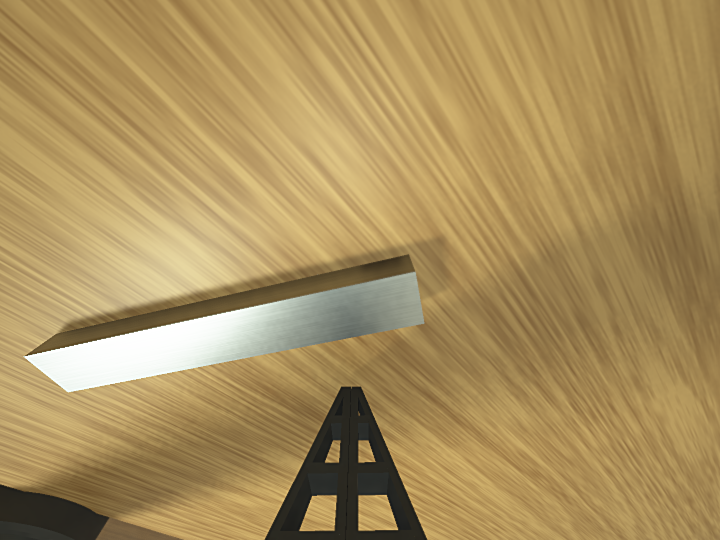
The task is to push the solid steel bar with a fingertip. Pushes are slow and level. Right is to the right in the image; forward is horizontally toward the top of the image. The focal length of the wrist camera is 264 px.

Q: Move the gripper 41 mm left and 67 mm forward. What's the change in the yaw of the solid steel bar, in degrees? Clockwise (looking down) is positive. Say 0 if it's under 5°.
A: -25
